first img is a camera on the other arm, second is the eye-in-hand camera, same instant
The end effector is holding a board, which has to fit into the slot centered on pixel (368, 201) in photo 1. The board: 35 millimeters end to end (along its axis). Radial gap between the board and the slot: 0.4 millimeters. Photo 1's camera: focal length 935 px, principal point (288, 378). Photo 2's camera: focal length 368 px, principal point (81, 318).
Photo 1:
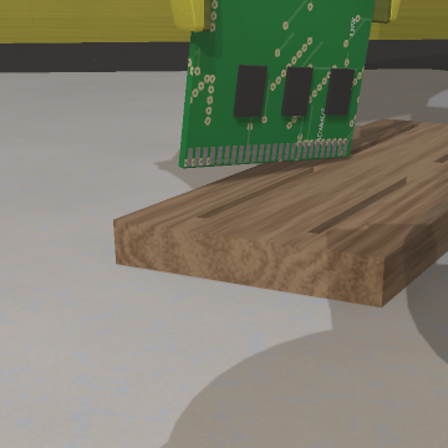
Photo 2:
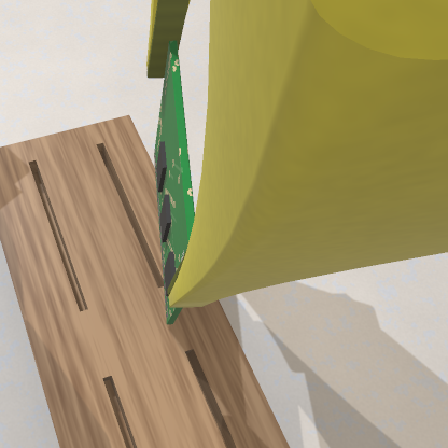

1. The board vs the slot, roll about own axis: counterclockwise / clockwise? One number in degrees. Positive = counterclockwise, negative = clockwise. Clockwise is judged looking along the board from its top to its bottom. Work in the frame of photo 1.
-17

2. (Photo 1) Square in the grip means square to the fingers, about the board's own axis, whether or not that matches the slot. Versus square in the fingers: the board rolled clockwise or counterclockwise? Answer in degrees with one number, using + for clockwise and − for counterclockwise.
0

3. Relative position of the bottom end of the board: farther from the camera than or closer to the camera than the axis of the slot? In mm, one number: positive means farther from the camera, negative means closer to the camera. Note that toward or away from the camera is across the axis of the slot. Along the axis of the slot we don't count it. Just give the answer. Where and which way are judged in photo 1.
22

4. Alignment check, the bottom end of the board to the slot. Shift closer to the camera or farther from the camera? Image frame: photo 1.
closer

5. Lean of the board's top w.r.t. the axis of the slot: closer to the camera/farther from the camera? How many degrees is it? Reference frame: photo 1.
0°

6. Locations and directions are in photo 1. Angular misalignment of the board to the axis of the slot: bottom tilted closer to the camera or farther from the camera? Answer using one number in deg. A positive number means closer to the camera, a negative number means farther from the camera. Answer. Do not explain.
0
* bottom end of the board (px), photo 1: (271, 161)
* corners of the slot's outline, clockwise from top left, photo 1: (306, 232), (406, 176), (417, 177), (319, 233)
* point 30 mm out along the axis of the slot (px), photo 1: (375, 37)
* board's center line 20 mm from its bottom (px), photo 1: (284, 64)
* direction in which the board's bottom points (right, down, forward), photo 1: [-0.14, 0.90, 0.41]
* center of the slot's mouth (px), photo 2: (56, 230)
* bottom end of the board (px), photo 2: (162, 234)
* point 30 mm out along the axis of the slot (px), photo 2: (46, 150)
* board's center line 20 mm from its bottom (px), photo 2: (172, 192)
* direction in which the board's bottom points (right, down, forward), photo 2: [0.10, 0.25, 0.96]
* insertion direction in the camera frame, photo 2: [0.00, 0.33, 0.94]
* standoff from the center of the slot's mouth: 3 mm
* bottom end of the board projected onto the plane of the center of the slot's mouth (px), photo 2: (160, 240)
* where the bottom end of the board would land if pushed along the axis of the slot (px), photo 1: (271, 176)
